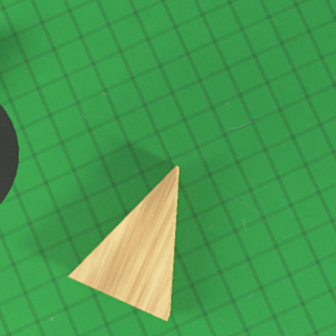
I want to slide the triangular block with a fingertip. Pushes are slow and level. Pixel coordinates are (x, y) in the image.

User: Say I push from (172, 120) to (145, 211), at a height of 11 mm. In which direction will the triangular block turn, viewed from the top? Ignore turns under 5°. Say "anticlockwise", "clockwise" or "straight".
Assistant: clockwise
